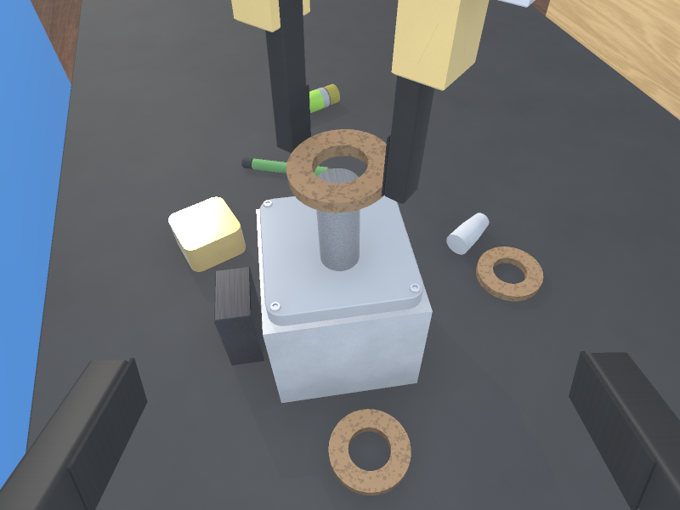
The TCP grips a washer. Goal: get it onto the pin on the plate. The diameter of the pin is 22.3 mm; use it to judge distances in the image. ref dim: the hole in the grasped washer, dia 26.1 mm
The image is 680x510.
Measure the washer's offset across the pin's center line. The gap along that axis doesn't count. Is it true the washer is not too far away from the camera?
Yes
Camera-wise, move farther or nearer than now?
Farther
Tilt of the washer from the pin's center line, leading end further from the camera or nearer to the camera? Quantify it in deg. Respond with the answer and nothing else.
Further, 2 deg
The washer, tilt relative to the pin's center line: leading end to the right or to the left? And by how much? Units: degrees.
Right, 3 deg
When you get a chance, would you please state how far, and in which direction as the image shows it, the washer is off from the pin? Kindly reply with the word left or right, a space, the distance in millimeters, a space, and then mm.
right 2.0 mm
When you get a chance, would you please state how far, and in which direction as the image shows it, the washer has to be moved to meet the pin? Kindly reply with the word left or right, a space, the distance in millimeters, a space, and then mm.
left 2.0 mm
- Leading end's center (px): (341, 174)
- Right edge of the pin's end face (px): (360, 182)
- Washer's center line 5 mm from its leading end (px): (340, 166)
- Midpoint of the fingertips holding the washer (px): (344, 167)
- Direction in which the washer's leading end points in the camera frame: [0.08, 0.61, 0.79]
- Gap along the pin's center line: 6.5 mm
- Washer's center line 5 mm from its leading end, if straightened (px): (340, 165)
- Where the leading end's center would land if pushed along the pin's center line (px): (341, 184)
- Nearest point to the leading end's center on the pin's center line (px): (336, 172)
